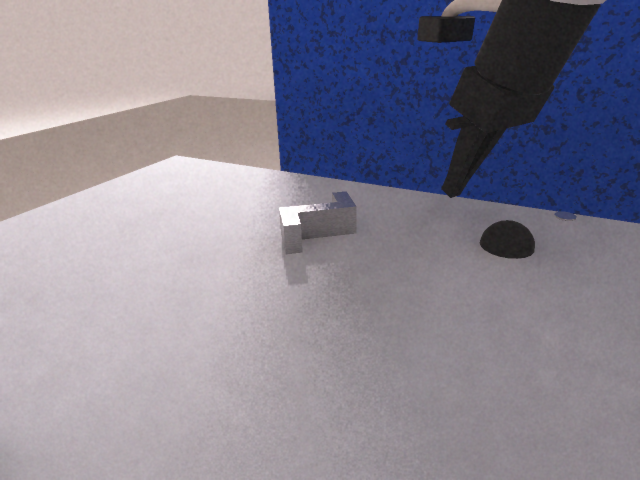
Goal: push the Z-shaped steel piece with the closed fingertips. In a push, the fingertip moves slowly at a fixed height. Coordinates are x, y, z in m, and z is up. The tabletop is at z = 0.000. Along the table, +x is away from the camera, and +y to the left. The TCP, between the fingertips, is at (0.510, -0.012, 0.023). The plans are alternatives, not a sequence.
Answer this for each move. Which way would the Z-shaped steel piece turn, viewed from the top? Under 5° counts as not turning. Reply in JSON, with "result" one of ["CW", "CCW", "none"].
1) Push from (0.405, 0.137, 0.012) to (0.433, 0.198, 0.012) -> {"result": "CW"}
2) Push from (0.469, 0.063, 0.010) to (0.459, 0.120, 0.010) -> {"result": "none"}
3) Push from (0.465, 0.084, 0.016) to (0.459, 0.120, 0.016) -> {"result": "none"}
